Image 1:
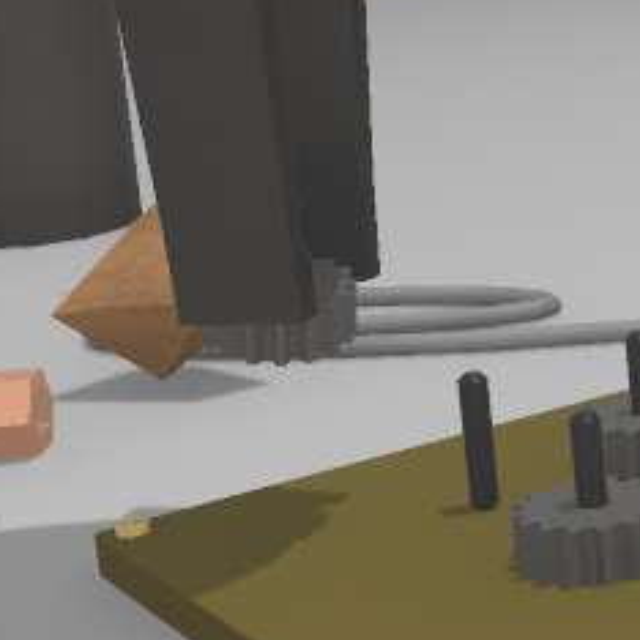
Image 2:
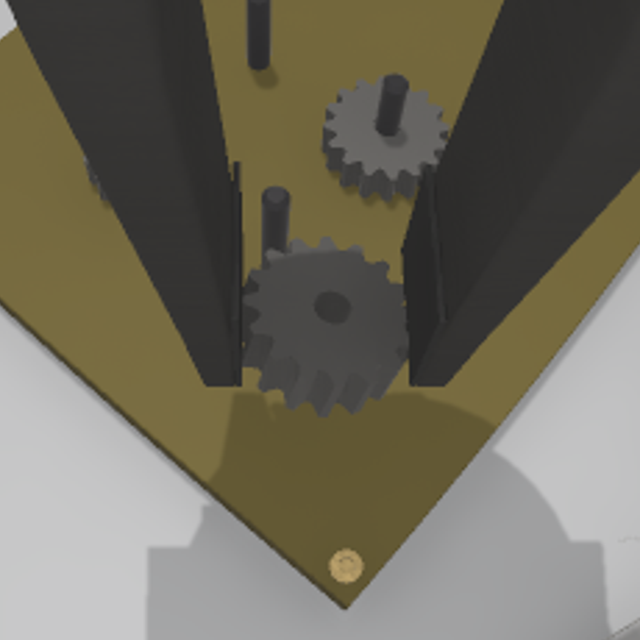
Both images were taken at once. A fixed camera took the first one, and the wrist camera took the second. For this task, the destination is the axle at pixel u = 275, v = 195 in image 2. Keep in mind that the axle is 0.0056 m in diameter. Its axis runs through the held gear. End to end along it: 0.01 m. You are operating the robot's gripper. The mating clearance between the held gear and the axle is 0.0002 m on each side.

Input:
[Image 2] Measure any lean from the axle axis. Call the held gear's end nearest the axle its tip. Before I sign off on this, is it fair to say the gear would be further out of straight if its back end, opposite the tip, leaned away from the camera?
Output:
Yes

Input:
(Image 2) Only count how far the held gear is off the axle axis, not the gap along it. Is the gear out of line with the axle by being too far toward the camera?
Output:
Yes

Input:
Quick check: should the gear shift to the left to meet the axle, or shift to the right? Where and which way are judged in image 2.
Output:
It should shift to the left.

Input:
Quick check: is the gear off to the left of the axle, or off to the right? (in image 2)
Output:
It's off to the right.

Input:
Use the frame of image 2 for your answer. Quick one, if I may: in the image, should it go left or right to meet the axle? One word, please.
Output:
left

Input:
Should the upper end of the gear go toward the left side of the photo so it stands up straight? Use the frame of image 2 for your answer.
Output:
Yes
